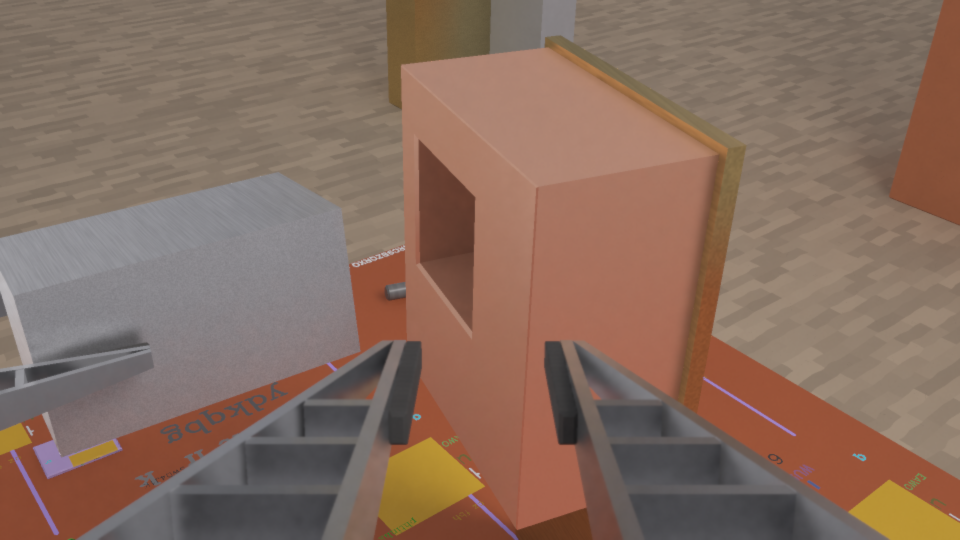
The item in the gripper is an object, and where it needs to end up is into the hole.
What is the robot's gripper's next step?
Swing the object's back end 5.2° toward the top of the picture and 8.4° away from the viewer, pivoting on its leading end. Turn it 8.7° clockwise, as seen from its back end. Shift the object 1.4 mm toward the viewer. Then slide it straight in.
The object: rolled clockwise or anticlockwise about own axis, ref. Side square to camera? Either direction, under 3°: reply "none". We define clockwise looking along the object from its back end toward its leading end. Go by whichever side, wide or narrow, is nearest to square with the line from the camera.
clockwise
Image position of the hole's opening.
[442, 234]
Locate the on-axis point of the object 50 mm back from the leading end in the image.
[132, 313]
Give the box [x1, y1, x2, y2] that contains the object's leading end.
[278, 172, 360, 351]
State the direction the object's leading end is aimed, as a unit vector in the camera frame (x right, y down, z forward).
[0.83, -0.28, 0.49]
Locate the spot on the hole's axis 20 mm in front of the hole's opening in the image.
[375, 247]
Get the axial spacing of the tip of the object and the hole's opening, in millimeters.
36.1 mm
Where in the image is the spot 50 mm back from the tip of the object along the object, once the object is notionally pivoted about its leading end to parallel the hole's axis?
[125, 296]
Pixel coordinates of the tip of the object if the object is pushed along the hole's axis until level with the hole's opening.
[440, 235]
